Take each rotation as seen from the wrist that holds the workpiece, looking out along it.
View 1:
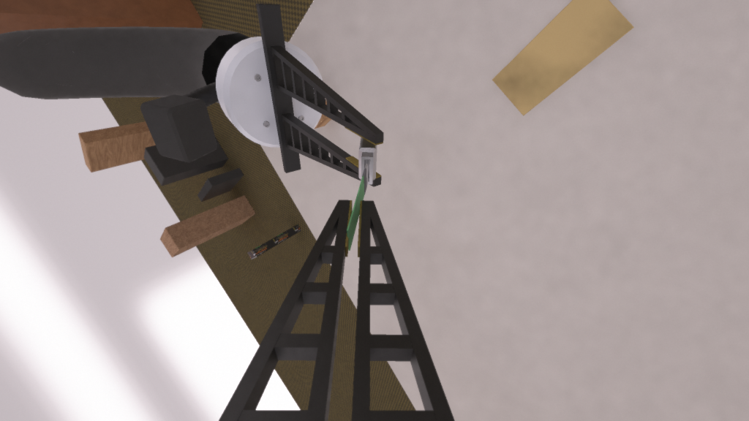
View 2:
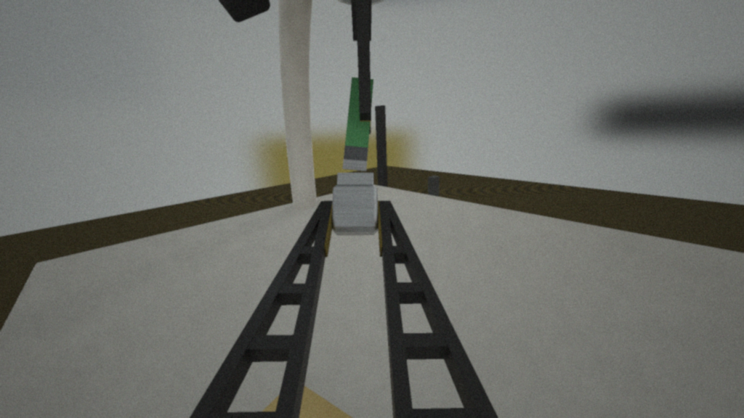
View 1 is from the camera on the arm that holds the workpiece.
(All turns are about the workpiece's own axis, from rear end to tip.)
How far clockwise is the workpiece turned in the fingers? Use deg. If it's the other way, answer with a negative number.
-3
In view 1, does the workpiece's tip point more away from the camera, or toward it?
Away
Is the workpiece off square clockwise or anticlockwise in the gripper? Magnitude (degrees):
3° anticlockwise
